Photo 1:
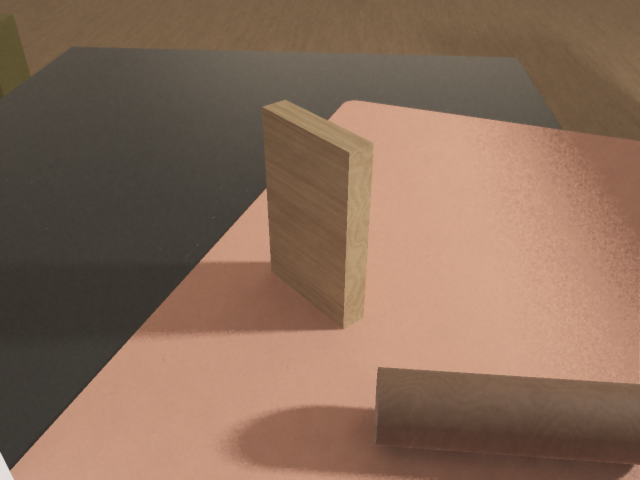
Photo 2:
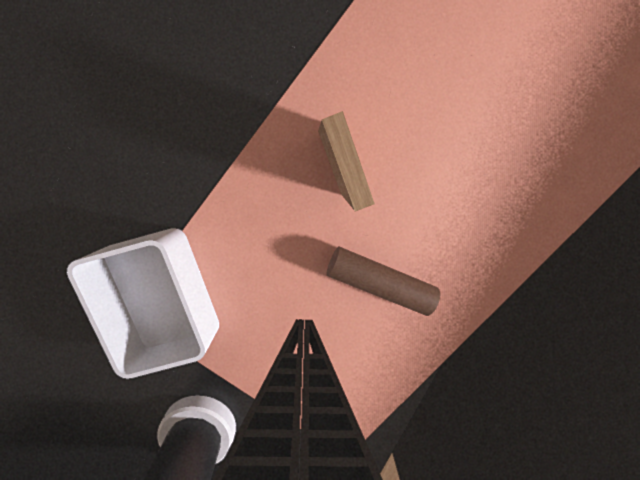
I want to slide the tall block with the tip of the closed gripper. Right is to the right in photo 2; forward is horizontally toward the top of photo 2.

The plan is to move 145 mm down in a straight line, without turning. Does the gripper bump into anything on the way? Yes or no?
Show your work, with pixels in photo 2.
Path of the gripper's tip: (304, 326) to (307, 240)
Height above the table: 232 mm to 87 mm
Nothing is in the way.
Answer: No
